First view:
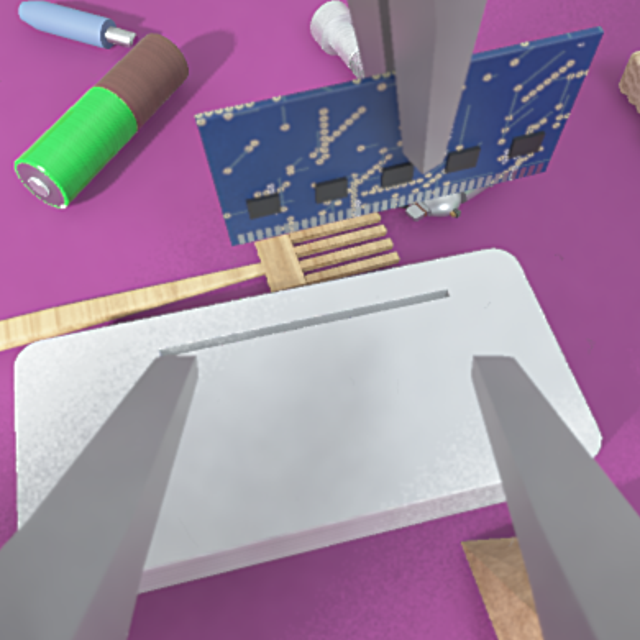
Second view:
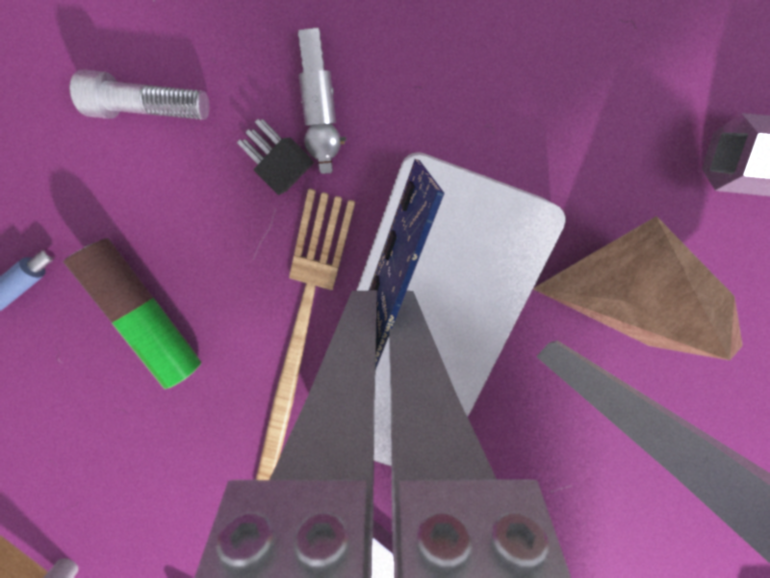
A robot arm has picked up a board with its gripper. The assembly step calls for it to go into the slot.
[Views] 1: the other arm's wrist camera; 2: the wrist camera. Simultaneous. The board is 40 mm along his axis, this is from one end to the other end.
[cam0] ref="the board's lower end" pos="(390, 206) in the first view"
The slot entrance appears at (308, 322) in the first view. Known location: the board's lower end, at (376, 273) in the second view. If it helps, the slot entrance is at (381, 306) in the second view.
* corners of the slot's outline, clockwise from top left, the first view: (162, 348), (444, 289), (447, 296), (163, 356)
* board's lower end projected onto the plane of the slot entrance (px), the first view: (383, 280)
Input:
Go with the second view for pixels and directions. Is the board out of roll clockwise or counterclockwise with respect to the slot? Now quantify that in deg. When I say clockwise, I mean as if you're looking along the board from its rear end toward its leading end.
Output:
counterclockwise, 1 deg
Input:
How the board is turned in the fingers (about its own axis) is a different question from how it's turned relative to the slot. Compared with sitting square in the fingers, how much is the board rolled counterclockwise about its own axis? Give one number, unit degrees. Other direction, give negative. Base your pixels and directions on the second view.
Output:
-18
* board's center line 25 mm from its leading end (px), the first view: (398, 130)
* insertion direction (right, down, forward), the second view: [0.06, -0.33, 0.94]
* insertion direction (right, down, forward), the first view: [0.00, 0.51, 0.86]
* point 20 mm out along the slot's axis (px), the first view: (305, 273)
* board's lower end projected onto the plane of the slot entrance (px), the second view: (382, 249)
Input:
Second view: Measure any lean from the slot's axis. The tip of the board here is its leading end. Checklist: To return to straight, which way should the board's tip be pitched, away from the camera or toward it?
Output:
The tip should be pitched 4° away from the camera.
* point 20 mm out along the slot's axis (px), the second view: (378, 328)
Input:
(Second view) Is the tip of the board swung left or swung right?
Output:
It's swung left.
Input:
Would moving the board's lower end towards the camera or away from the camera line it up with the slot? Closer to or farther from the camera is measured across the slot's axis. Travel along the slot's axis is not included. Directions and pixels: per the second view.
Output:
away
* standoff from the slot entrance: 28 mm
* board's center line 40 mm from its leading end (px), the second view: (382, 343)
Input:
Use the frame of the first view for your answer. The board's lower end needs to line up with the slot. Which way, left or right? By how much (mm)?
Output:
left, 19 mm
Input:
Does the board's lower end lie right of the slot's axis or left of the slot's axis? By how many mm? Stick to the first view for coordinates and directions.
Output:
right, 19 mm
